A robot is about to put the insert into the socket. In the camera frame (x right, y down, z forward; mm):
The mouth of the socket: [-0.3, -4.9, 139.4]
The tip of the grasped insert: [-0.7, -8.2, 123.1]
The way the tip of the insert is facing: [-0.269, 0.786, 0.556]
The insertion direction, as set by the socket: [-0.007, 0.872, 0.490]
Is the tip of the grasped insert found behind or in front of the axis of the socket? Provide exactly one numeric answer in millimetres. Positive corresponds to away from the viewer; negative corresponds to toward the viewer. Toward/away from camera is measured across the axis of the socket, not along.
-12.6

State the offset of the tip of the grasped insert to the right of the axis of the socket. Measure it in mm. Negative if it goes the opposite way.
-0.5

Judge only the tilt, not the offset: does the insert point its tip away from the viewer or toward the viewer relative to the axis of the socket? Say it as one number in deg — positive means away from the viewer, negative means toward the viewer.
6

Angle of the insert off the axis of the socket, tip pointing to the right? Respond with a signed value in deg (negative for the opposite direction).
-15
